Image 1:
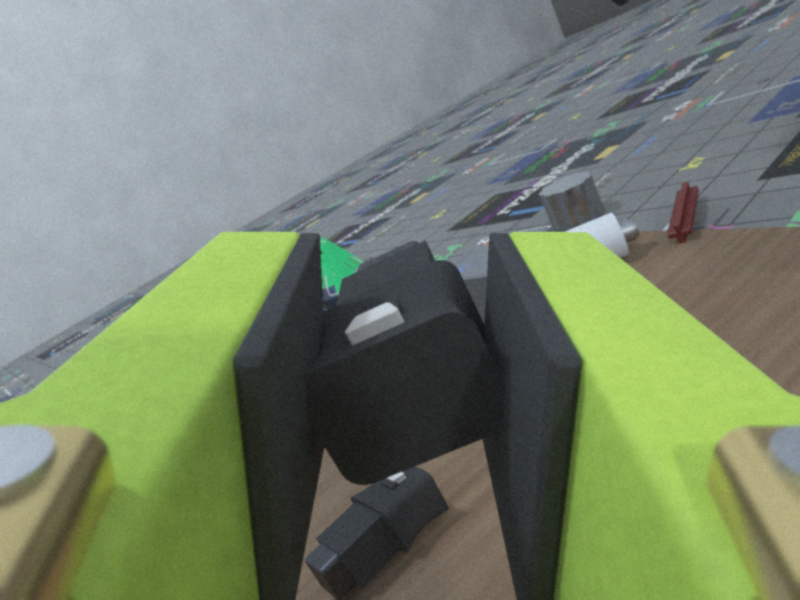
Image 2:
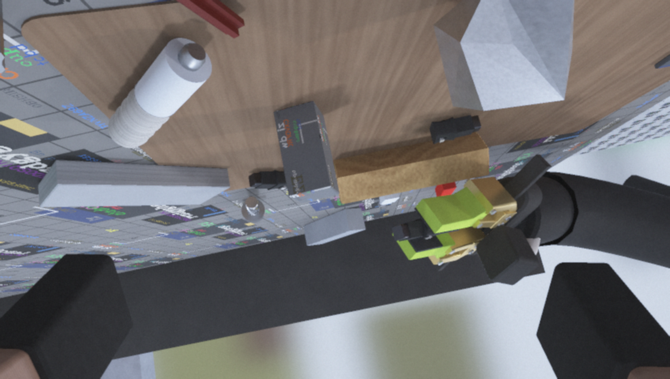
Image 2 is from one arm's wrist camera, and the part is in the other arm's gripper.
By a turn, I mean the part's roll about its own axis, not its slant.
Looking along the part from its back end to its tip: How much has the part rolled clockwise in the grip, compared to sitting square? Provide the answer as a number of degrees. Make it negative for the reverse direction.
-26

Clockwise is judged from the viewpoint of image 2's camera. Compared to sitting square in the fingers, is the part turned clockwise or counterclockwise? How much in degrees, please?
clockwise, 26°

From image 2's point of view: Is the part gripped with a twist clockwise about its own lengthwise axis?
yes

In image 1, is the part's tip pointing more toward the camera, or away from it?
away

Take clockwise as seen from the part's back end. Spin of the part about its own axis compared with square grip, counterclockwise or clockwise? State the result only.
counterclockwise
